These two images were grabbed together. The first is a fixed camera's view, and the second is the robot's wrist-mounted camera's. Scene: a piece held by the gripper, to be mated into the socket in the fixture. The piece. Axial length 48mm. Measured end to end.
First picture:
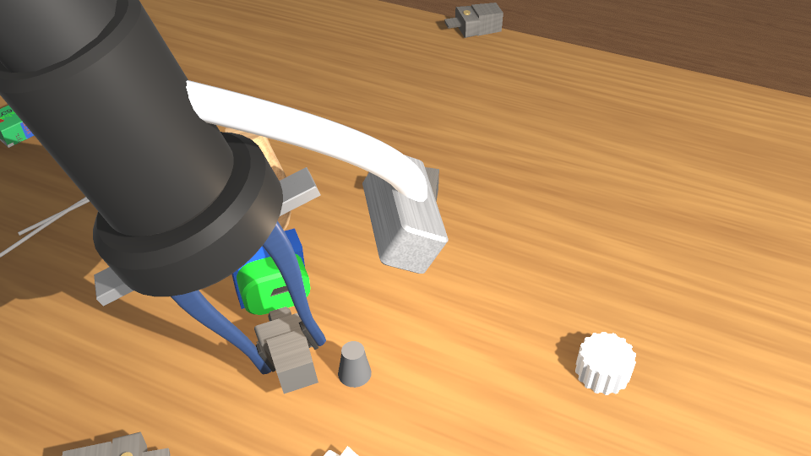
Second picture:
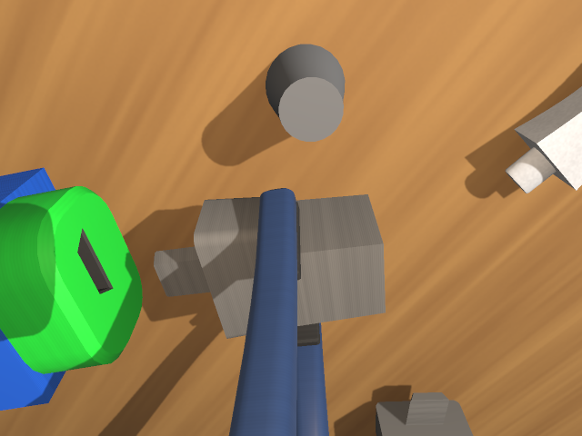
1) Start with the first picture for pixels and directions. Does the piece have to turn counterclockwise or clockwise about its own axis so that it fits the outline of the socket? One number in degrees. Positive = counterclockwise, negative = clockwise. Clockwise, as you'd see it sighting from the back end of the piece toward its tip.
-4

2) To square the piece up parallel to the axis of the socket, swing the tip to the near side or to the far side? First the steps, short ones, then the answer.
If it were straight, the piece would be seen about 50° from end-on
It's seen about 48° from end-on
Its back end leans 50 - 48 = 2° to the near side, so its tip points to the far side
So: near side

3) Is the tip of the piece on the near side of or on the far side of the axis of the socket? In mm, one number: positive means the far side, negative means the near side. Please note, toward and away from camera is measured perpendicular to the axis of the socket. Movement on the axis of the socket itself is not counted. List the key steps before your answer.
The first picture: tip at [278, 310], socket at [283, 289]
The second picture: tip at [161, 277], socket at [93, 266]
Let g be the gap along the axis, d the offset away from the first picture's camera, and s the offset to the right in the first picture
s ≈ -6.7 mm
In the first picture it looks 9.7 mm out along the axis: 0.75 g + 0.66 d + 0.01 s = 9.7
In the second picture it looks 5.0 mm across the axis (down is positive): -0.61 d - 0.79 s = 5.0
Solving: g = 12.6 mm, d = 0.5 mm
So: 0.5

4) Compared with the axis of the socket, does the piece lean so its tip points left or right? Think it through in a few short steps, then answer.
Tip at [278, 310]
30 mm back along its center line: [290, 351]
If it were straight, that would be at [293, 352]
The difference has a component of 2.5 px left
At about 1.96 px/mm, that's 2.5 / 1.96 = 1.3 mm
Its back end leans asin(1.3 / 30) = 2° that way, so its tip points right
So: right

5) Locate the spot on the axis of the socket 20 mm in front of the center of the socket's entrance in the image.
[293, 315]

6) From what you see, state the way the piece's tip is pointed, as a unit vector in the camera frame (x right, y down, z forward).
[-0.32, -0.64, 0.70]

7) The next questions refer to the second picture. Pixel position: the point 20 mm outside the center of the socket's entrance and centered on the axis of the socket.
[183, 250]

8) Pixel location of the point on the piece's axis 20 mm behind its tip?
[250, 266]

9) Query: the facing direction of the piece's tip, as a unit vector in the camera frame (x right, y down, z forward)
[-0.99, 0.12, 0.07]

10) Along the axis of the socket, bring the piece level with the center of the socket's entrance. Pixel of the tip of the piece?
[108, 286]

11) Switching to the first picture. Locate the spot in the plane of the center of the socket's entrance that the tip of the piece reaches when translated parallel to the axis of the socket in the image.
[272, 294]
